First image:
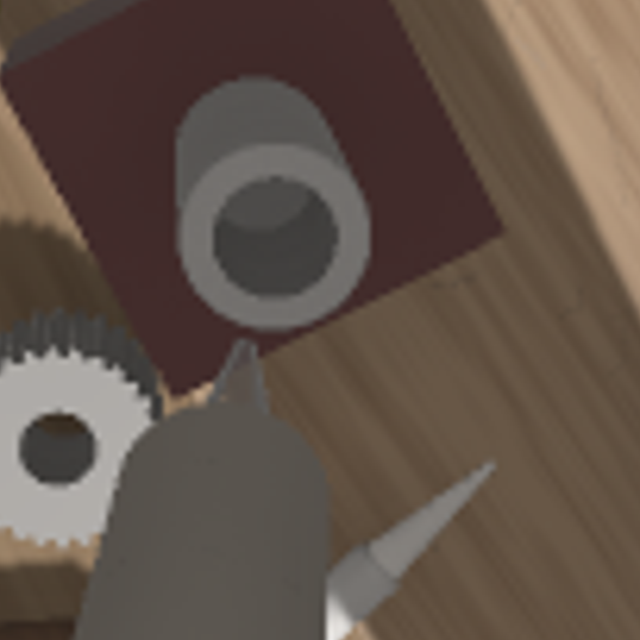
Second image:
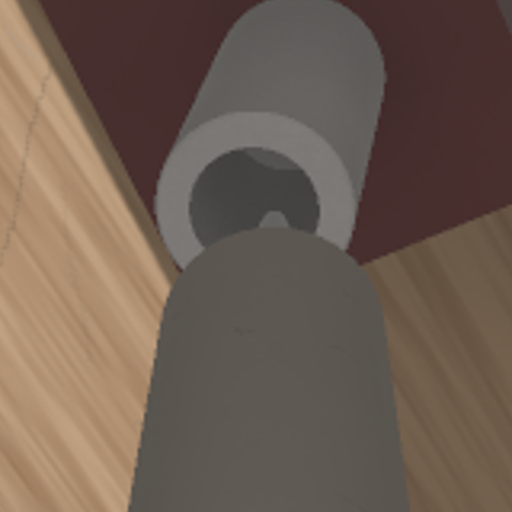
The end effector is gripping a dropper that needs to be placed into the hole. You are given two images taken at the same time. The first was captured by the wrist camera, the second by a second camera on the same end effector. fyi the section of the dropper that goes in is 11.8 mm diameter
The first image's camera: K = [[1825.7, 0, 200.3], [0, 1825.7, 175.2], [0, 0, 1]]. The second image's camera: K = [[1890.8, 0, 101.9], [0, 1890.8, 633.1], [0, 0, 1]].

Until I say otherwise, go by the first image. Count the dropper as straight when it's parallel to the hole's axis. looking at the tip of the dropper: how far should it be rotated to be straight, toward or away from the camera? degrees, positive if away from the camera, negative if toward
+4°

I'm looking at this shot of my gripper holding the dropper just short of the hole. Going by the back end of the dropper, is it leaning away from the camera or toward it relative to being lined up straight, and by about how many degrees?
Away from the camera, 4°

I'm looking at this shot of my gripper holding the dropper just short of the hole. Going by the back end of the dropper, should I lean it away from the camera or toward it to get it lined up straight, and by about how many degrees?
Toward the camera, 4°

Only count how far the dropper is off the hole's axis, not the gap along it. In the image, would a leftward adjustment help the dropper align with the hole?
No

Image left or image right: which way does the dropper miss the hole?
Image left

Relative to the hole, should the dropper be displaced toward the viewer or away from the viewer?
Toward the viewer

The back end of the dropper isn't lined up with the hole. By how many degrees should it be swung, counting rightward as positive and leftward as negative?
+7°
